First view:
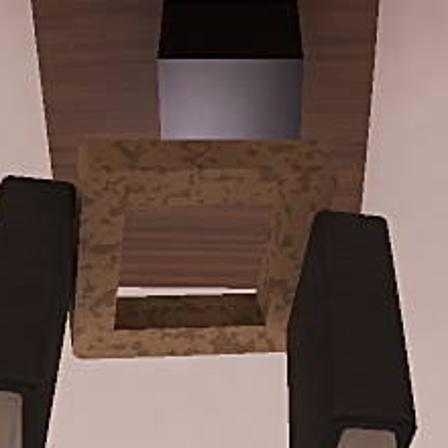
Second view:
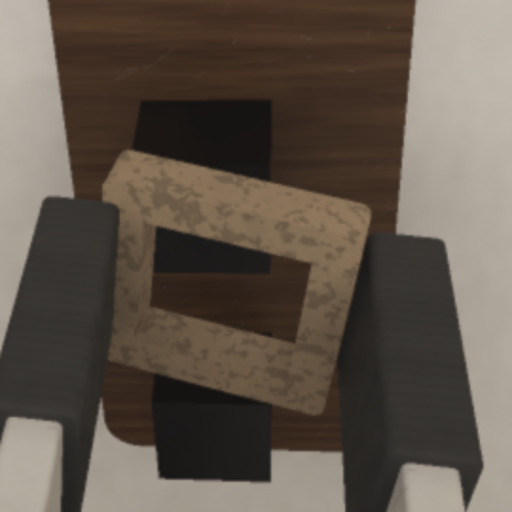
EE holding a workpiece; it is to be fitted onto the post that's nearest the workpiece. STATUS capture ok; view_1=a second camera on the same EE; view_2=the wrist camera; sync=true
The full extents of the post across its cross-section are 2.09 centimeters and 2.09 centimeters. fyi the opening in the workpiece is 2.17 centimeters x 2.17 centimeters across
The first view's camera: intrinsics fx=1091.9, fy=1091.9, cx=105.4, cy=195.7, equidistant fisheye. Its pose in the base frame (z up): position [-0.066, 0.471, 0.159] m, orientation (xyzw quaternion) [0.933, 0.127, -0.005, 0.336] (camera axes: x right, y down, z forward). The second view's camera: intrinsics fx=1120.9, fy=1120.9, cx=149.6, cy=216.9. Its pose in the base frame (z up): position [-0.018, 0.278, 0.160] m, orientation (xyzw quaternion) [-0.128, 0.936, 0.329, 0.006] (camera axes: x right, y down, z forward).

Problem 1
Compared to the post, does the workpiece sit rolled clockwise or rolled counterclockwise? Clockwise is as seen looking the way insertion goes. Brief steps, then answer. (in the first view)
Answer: Across its leading end, its midline runs from [73, 238] to [305, 234]
Matched to the post, that would run from [73, 250] to [306, 222]
So it's rolled about 8° clockwise
=> clockwise
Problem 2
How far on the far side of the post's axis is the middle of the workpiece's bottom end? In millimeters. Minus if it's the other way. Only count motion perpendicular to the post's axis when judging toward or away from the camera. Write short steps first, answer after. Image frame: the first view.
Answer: The first view: leading end at [191, 236], post at [230, 119]
The second view: leading end at [230, 269], post at [201, 221]
Let g be the gap along the axis, d the offset away from the first view's camera, and s the offset to the right in the first view
s ≈ -5.1 mm
In the first view it looks 16.3 mm out along the axis: 0.57 g + 0.82 d + 0.02 s = 16.3
In the second view it looks 6.2 mm out along the axis: 0.62 g - 0.78 d + 0.06 s = 6.2
Solving: g = 19.0 mm, d = 6.8 mm
=> 6.8
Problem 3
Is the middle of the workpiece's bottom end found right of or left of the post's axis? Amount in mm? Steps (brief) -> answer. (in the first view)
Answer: Leading end at [191, 236], post at [230, 119]
Gap along the axis ≈ 19.0 mm
Pushed straight on, it lands at [195, 154]
Its miss has a component of 34.0 px left
Scale that way ≈ 6.66 px/mm
Offset = 34.0 / 6.66 = 5.1 mm
=> left, 5.1 mm
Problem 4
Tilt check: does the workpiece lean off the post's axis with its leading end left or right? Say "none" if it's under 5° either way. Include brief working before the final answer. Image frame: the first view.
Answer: Leading end at [191, 236]
10 mm back along its center line: [203, 284]
If it were straight, that would be at [188, 286]
The difference has a component of 15.0 px right
At about 7.6 px/mm, that's 15.0 / 7.6 = 2.0 mm
Its back end leans asin(2.0 / 10) = 12° that way, so its leading end points left
=> left
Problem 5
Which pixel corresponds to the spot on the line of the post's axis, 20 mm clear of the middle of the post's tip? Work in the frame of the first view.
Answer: [230, 204]
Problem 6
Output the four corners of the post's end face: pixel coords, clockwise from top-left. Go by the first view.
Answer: [157, 59], [303, 59], [298, 175], [162, 174]
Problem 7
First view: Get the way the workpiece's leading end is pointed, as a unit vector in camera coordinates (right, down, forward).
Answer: [-0.10, -0.60, 0.79]
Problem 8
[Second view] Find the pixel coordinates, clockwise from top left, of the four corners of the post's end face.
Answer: [128, 165], [270, 165], [270, 274], [138, 272]
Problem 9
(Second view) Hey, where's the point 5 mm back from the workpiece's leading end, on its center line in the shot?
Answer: [221, 294]
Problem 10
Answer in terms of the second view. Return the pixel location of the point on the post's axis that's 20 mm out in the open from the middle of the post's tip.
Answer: [193, 310]
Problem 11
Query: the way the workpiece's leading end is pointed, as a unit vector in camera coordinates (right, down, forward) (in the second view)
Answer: [0.29, -0.61, 0.74]
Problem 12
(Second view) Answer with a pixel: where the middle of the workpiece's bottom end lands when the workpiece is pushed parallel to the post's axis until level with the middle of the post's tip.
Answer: [235, 186]
